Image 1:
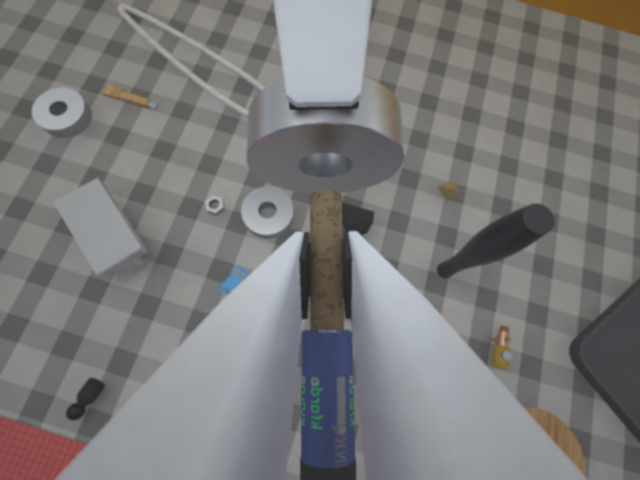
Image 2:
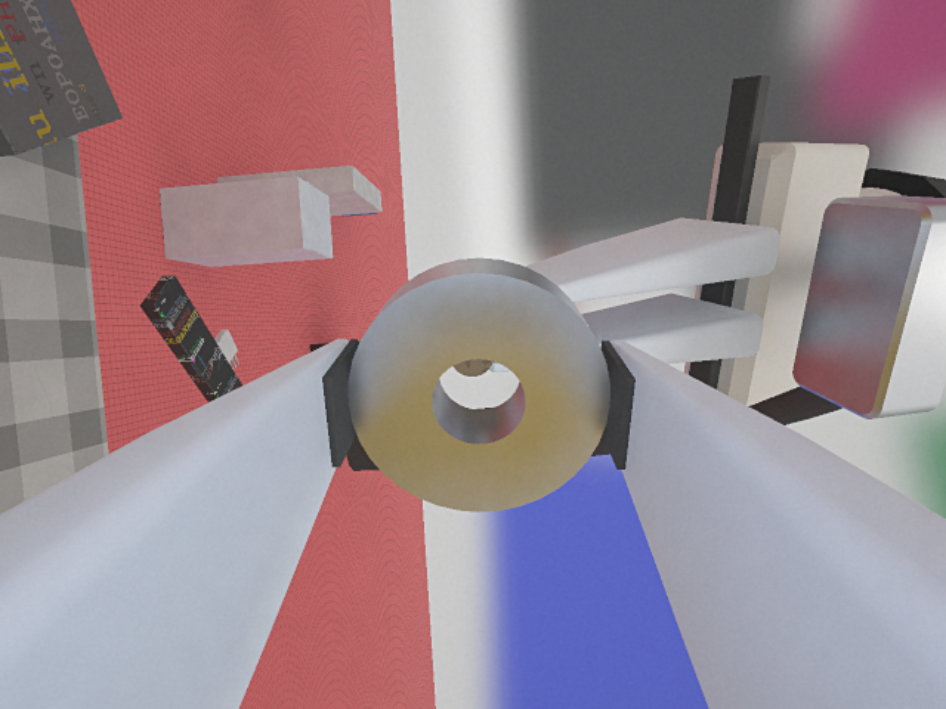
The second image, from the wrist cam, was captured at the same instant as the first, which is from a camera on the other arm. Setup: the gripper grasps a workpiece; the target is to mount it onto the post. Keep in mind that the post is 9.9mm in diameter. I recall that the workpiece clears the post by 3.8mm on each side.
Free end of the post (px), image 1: [325, 195]
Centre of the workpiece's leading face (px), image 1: [325, 165]
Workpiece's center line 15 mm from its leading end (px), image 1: [324, 122]
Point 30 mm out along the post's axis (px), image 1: [325, 110]
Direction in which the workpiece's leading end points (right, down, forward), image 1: [0.01, 0.97, -0.23]
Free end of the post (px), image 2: [471, 356]
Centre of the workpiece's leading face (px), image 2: [479, 372]
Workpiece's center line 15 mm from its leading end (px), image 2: [478, 402]
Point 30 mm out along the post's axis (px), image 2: [467, 416]
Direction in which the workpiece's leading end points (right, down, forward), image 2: [0.02, -0.36, 0.93]
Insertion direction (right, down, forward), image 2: [0.01, -0.35, 0.94]
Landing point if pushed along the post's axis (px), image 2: [480, 357]
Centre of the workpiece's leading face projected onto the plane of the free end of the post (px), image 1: [325, 193]

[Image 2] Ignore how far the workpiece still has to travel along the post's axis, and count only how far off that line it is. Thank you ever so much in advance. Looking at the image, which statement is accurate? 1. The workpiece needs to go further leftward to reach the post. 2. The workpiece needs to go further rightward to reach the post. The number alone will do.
1

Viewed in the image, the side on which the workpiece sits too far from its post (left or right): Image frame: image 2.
Right

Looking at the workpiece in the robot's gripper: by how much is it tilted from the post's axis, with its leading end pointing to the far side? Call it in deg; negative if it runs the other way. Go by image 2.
-0.2

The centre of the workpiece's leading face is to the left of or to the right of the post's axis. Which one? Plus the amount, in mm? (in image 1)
0 mm
